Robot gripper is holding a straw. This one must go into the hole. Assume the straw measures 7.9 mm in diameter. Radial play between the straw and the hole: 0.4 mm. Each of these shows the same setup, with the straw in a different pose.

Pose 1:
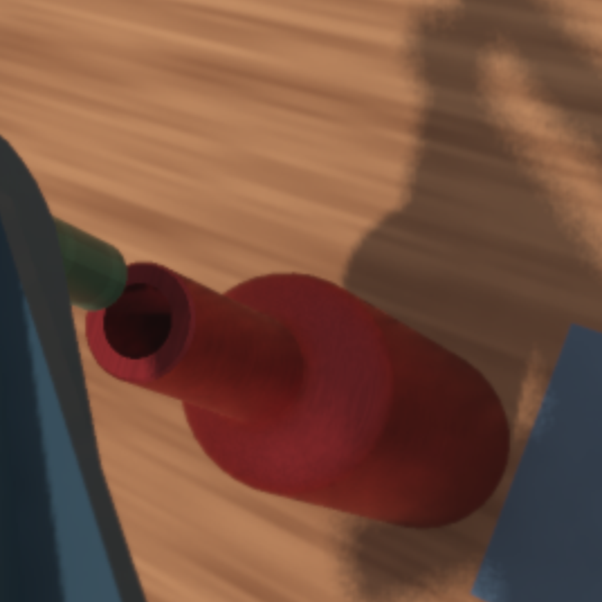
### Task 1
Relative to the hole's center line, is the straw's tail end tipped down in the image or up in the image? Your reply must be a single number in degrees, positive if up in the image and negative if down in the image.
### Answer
0
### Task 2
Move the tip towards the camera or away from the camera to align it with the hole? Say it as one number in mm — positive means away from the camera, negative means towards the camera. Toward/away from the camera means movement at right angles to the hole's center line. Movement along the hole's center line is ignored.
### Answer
-3

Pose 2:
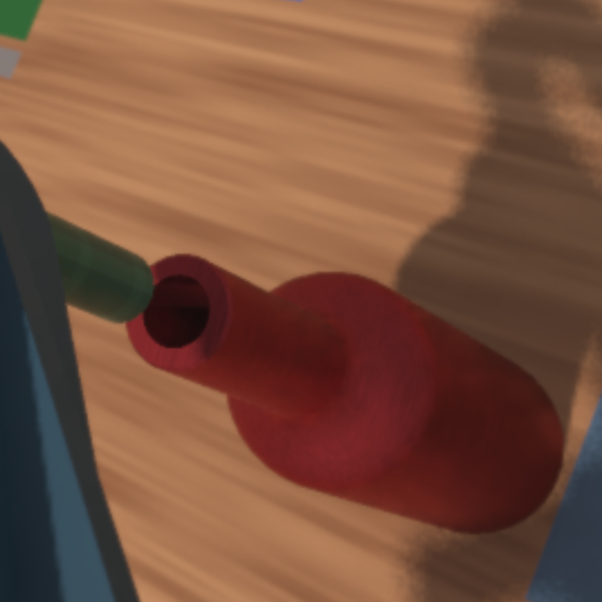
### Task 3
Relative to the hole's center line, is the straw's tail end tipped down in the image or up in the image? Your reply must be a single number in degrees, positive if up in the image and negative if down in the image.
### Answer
0
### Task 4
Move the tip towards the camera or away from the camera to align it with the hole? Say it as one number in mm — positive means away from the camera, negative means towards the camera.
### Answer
0
